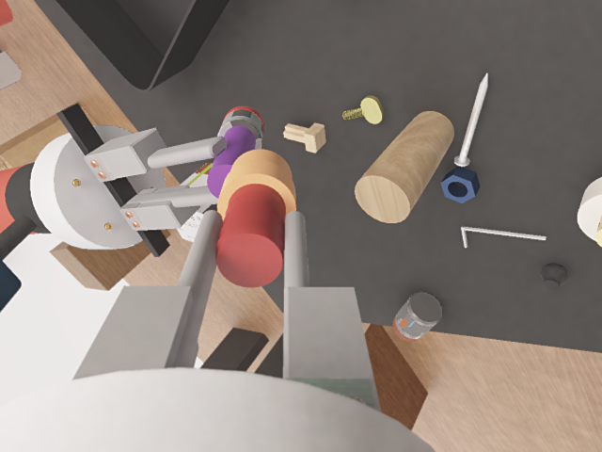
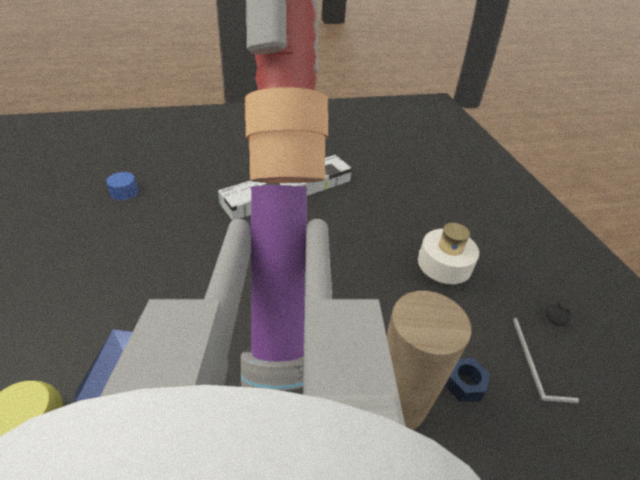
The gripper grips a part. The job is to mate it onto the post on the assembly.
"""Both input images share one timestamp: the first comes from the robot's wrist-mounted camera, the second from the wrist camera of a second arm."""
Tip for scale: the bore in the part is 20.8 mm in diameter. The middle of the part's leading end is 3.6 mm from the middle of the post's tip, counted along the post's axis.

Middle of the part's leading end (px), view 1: (261, 178)
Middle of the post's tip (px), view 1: (227, 183)
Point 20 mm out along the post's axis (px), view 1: (222, 202)
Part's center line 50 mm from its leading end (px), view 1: (253, 231)
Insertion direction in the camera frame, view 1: [-0.01, -0.51, 0.86]
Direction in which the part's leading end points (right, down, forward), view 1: [-0.01, -0.49, 0.87]
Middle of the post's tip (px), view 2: (278, 186)
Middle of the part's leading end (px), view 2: (288, 180)
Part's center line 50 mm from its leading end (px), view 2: (285, 55)
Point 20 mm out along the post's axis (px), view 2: (278, 131)
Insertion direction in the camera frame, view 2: [0.00, 1.00, 0.04]
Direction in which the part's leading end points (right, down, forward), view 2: [0.01, 1.00, 0.04]
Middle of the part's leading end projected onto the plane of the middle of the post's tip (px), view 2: (288, 189)
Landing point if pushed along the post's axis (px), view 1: (261, 175)
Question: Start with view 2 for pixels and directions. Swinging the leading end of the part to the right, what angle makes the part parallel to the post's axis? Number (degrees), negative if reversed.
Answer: -0.8
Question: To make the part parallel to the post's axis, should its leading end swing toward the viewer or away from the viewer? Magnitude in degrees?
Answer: Away, 0.2°
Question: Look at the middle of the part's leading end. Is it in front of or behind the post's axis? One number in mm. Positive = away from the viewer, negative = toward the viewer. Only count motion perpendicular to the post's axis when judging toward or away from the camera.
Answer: 17.4
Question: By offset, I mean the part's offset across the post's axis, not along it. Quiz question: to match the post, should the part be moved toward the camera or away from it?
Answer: Toward it
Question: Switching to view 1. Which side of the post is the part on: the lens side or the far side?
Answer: the lens side
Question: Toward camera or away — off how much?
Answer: 8.2 mm toward the camera.
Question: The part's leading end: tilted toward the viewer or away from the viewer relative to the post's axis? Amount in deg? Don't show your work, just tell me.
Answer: Away, 0.8°
